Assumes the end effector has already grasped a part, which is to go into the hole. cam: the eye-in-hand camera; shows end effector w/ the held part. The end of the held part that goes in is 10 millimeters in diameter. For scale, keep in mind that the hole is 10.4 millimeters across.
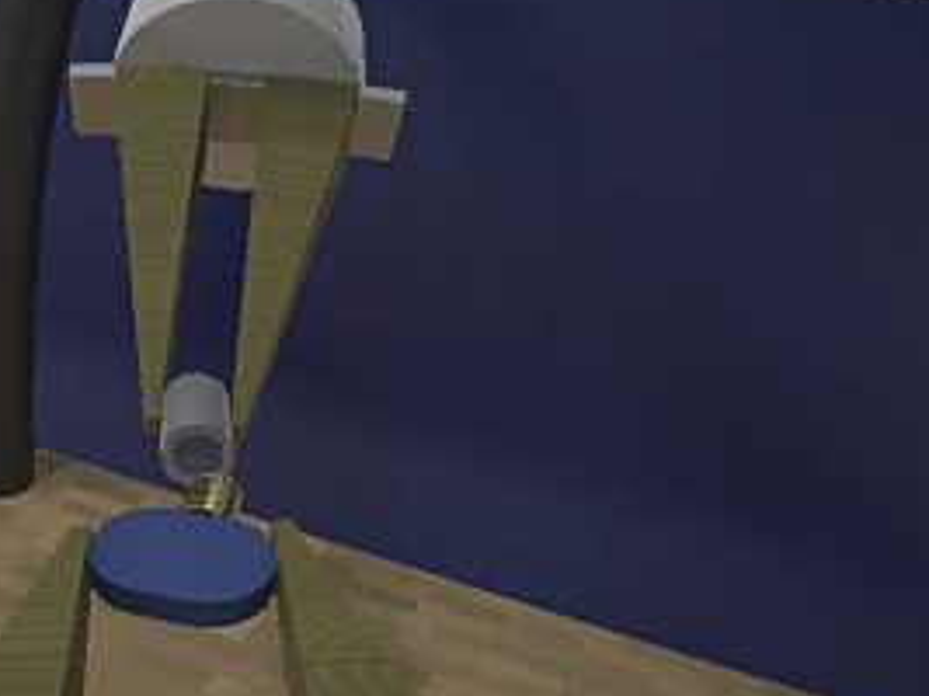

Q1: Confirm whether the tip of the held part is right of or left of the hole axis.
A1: Right
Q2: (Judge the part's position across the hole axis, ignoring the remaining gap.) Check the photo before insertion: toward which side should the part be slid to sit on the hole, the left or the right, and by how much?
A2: The left, 3.4 mm
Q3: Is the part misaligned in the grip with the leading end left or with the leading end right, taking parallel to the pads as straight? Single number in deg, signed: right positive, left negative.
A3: 19
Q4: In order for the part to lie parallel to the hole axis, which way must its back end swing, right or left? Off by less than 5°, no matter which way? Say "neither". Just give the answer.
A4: Right
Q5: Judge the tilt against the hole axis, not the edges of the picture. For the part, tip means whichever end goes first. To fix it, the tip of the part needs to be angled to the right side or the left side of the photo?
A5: It needs to be angled to the left side.
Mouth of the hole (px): (197, 456)
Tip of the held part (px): (217, 492)
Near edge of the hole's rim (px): (196, 434)
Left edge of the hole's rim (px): (172, 458)
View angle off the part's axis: 39°
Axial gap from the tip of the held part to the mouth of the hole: 11.6 mm
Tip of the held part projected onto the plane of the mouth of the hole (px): (215, 460)
